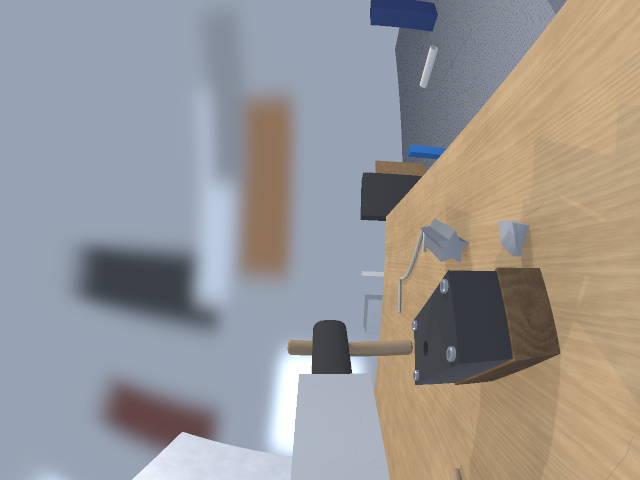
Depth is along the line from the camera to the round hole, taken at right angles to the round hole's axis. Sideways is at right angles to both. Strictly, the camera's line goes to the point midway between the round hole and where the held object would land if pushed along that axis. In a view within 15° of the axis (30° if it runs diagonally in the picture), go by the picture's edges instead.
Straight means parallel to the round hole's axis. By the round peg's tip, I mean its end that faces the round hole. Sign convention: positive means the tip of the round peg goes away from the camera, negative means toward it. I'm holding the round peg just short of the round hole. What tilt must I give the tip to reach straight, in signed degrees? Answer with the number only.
-3
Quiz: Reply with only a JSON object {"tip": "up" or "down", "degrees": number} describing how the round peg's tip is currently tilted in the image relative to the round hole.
{"tip": "up", "degrees": 3}
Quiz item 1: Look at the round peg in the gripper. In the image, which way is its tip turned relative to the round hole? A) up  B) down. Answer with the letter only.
A
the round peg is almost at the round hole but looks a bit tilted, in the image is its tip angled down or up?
its tip is angled up.
